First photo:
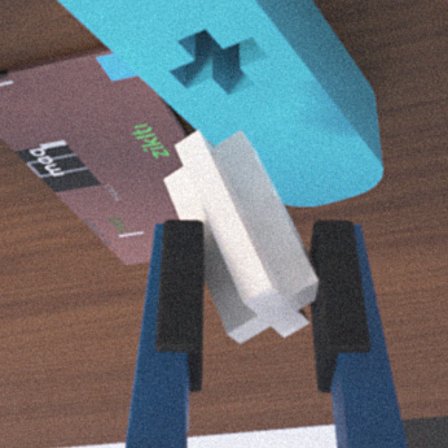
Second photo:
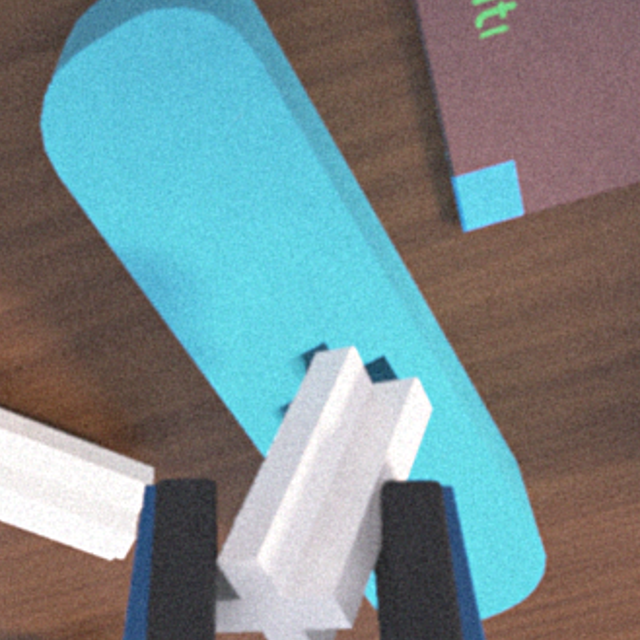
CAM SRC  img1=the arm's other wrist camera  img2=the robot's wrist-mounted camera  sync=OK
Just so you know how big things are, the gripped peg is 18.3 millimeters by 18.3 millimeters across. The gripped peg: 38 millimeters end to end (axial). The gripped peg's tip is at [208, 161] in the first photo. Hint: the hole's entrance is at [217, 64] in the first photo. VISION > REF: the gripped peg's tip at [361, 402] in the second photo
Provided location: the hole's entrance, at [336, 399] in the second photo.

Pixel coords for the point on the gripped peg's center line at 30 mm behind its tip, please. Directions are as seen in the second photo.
[292, 565]
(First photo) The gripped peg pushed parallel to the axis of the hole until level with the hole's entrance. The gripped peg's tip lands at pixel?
[209, 95]
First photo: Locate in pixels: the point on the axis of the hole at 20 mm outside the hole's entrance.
[217, 147]
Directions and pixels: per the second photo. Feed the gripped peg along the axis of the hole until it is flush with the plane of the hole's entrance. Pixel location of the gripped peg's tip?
[352, 340]
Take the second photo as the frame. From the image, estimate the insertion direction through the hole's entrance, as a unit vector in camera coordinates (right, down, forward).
[0.00, -0.62, 0.79]
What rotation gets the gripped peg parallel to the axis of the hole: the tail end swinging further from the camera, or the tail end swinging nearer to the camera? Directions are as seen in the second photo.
nearer
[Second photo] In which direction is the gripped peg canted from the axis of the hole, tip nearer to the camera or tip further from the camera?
nearer
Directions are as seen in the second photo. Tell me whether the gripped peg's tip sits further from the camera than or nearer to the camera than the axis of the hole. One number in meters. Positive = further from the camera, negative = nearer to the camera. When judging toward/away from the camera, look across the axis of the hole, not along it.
-0.0097
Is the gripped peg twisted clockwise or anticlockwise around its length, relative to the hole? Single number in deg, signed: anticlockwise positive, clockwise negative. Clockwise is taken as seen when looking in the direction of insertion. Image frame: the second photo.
-5
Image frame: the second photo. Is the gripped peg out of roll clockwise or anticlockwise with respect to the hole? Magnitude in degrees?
clockwise, 5°
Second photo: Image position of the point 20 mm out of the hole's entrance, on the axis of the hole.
[345, 478]
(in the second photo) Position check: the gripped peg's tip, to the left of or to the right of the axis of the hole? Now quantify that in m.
right, 0.0034 m
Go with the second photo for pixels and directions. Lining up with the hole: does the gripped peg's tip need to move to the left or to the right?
left
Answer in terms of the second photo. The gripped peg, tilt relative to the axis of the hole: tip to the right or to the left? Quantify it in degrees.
right, 21°
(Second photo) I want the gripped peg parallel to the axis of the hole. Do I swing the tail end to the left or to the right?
right
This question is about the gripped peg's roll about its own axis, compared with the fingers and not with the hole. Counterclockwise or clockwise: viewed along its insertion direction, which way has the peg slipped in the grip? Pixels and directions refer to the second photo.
It has slipped counterclockwise in the grip.
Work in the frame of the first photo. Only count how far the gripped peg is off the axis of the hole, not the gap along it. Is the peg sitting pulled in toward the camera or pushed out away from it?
Pushed out away from the camera, 10.2 mm.
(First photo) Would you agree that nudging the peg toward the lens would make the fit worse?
No
